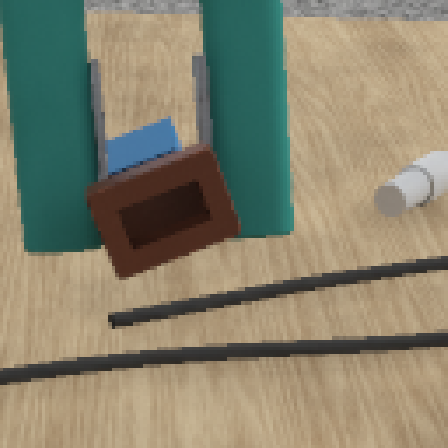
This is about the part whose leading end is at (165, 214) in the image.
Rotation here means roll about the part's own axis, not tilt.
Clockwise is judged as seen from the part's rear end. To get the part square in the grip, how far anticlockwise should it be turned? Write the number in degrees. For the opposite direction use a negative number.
+17
